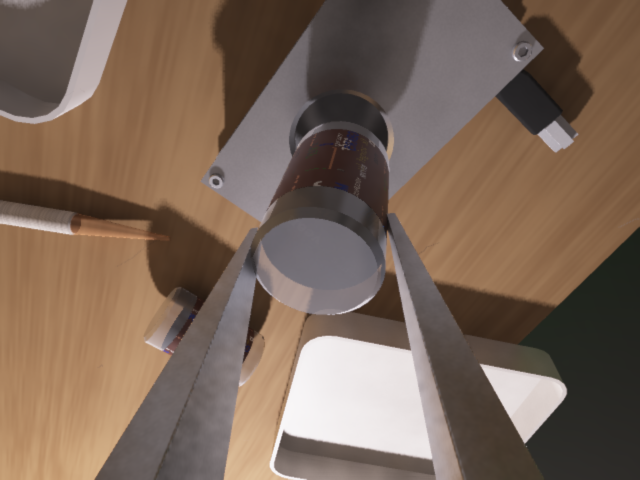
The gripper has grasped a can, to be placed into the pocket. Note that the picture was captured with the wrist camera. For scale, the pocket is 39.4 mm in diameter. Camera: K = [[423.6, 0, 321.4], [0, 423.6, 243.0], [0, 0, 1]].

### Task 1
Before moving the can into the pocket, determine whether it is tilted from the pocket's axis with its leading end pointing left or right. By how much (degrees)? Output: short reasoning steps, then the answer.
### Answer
Leading end at (341, 166)
50 mm back along its center line: (323, 238)
If it were straight, that would be at (339, 234)
The difference has a component of 15.5 px left
At about 3.36 px/mm, that's 15.5 / 3.36 = 4.6 mm
Its rear end leans asin(4.6 / 50) = 5° that way, so its leading end points right
So: Right, 5°
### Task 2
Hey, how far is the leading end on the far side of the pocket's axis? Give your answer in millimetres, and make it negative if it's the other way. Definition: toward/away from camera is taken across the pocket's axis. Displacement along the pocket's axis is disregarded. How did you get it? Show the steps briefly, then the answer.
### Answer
Leading end at (341, 166), pocket at (341, 143)
Gap along the axis ≈ 13.5 mm
Pushed straight in, it lands at (341, 152)
Its miss has a component of 9.7 px to the far side
Scale that way ≈ 2.29 px/mm
Offset = 9.7 / 2.29 = 4.2 mm
So: +4.2
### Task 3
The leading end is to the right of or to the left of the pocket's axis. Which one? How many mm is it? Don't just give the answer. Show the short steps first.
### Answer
Leading end at (341, 166), pocket at (341, 143)
Gap along the axis ≈ 13.5 mm
Pushed straight in, it lands at (341, 152)
Its miss has a component of 1.0 px right
Scale that way ≈ 2.4 px/mm
Offset = 1.0 / 2.4 = 0.4 mm
So: Right, 0.4 mm
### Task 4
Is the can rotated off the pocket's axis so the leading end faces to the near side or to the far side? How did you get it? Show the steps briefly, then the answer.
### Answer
Leading end at (341, 166)
50 mm back along its center line: (323, 238)
If it were straight, that would be at (339, 234)
The difference has a component of 4.5 px to the far side
At about 2.81 px/mm, that's 4.5 / 2.81 = 1.6 mm
Its rear end leans asin(1.6 / 50) = 2° that way, so its leading end points to the near side
So: Near side
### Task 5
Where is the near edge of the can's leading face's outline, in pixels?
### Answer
(342, 124)
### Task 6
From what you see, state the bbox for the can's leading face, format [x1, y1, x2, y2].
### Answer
[299, 124, 383, 202]
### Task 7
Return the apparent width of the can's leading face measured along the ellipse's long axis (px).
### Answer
85 px
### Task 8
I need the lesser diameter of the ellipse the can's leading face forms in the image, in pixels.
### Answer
77 px
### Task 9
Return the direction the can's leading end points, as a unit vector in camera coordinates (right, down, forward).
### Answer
[0.14, -0.58, 0.80]
